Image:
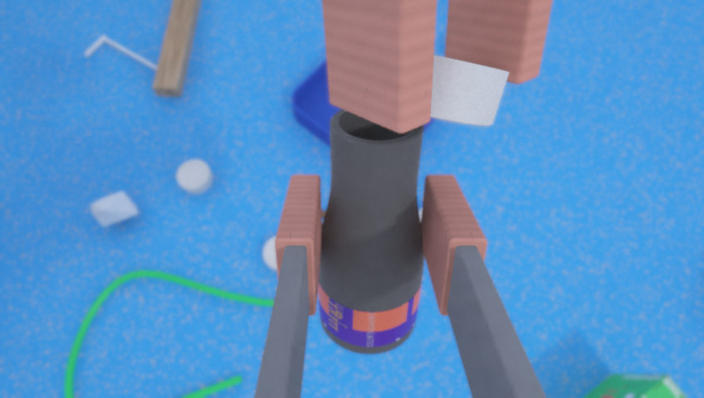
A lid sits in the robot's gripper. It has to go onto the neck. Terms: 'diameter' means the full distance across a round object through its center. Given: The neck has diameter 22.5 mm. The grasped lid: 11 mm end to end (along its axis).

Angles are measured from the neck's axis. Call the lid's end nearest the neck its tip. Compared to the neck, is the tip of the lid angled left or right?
Left.
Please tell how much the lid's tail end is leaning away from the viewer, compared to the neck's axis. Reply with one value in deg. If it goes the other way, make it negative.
19
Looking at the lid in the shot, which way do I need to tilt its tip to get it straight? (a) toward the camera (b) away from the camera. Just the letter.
b
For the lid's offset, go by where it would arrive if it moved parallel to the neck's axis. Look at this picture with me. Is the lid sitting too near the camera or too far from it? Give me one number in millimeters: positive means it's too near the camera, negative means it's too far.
+5 mm
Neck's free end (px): (376, 121)
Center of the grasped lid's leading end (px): (428, 109)
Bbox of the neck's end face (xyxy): [332, 102, 422, 143]
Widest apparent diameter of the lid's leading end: 129 px
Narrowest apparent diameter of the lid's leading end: 13 px
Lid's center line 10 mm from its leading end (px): (441, 62)
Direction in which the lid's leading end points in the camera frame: [-0.20, 0.93, 0.32]
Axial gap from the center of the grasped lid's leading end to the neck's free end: 6 mm
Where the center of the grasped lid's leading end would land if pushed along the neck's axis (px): (425, 134)
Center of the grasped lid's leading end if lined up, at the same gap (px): (377, 97)
